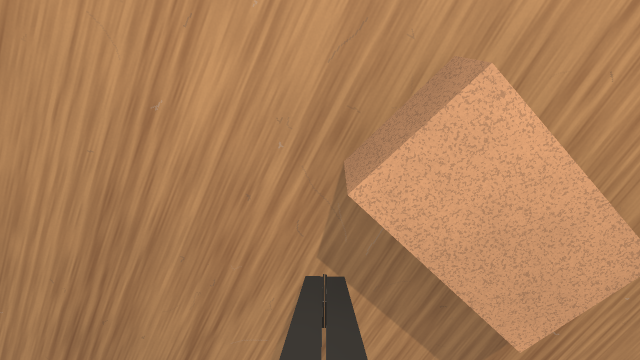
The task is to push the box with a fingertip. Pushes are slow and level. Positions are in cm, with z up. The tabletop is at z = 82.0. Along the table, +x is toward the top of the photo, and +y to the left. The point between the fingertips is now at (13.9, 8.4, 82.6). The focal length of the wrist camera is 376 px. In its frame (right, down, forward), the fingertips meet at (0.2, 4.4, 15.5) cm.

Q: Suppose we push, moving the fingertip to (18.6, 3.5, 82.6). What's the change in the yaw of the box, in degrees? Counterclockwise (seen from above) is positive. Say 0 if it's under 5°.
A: -25
